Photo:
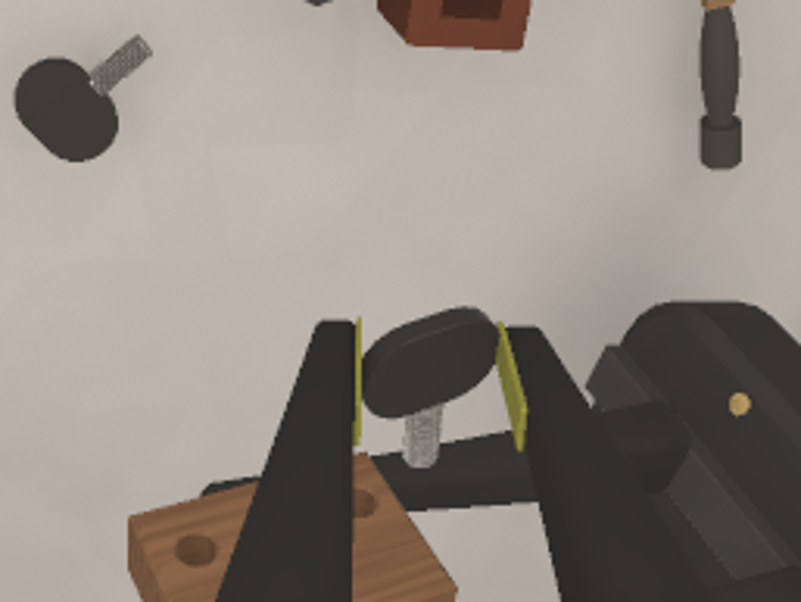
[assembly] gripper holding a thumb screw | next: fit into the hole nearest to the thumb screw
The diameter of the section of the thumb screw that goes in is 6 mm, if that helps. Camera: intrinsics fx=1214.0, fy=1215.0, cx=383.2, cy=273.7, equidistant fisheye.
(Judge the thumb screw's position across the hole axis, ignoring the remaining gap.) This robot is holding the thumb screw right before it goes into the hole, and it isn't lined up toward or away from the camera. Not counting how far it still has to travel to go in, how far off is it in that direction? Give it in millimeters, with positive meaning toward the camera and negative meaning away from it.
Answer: -3.4 mm
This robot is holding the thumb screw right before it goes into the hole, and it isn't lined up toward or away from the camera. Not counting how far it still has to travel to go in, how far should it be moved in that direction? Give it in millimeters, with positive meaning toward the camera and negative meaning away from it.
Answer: +3.4 mm
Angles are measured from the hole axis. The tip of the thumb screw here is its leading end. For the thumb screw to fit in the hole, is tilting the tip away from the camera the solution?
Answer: No
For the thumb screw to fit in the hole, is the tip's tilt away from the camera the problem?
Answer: Yes
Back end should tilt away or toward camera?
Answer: away
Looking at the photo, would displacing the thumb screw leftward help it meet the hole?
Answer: Yes
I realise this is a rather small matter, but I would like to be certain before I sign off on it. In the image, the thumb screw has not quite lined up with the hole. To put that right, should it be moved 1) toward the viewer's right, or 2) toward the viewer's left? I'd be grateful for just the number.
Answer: 2
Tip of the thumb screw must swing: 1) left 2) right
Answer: 1
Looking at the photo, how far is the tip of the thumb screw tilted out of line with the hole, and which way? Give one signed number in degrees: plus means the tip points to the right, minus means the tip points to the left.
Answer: 5°
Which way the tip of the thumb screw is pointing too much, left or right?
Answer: It points too much to the right.
